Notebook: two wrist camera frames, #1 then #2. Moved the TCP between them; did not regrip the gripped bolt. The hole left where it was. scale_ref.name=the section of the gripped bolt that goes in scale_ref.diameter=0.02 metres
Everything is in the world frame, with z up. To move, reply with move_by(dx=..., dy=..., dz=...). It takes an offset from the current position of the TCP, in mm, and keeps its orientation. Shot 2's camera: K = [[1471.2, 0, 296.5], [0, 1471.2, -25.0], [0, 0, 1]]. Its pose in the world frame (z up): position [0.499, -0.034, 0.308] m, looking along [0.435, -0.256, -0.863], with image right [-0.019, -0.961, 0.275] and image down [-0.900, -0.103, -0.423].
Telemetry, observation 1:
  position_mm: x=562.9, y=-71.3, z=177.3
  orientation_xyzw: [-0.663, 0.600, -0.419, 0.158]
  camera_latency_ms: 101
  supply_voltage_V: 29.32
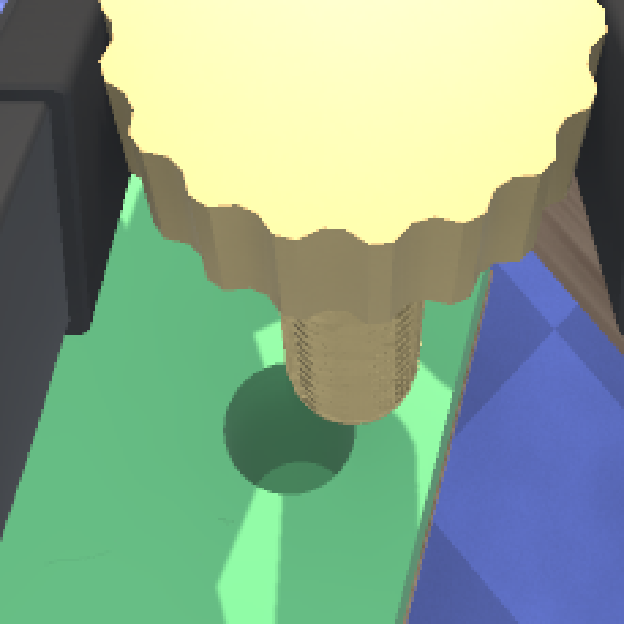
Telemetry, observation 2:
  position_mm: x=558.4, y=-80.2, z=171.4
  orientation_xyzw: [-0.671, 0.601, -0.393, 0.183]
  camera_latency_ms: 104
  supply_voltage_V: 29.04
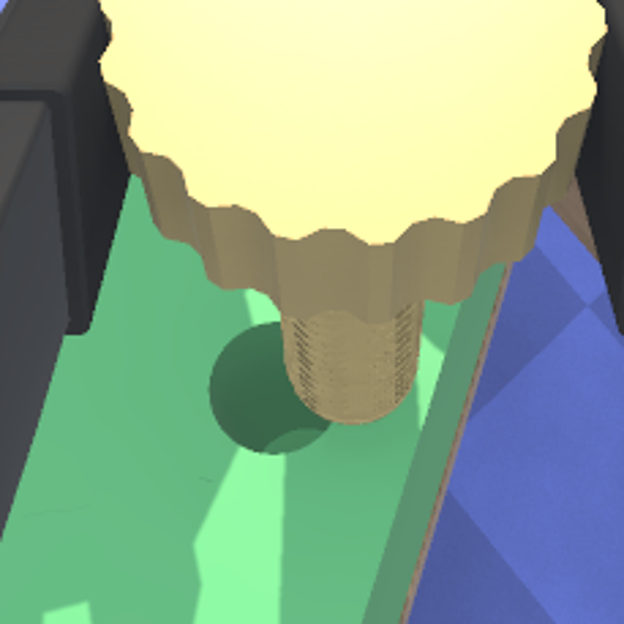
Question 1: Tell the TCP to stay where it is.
move_by(dx=0.0, dy=0.0, dz=0.0)
